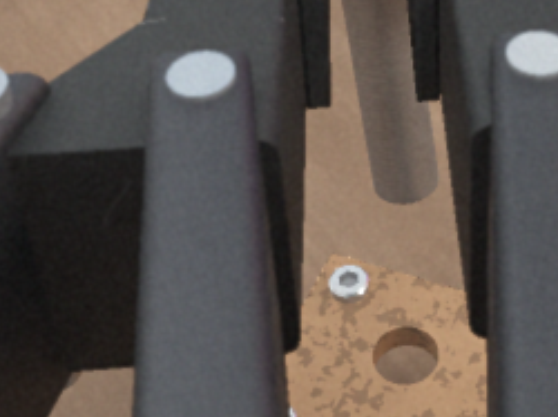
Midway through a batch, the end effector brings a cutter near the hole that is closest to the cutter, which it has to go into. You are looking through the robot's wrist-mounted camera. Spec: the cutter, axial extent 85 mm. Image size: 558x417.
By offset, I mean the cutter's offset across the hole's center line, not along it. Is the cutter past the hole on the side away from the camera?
Yes
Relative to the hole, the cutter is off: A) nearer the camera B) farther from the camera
B
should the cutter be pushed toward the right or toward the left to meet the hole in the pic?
toward the left
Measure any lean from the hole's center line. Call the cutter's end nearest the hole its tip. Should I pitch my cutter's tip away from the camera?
Yes.
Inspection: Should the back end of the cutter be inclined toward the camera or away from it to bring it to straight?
The back end should be inclined 5° toward the camera.
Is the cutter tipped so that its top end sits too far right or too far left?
left
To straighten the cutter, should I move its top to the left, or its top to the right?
Top to the right
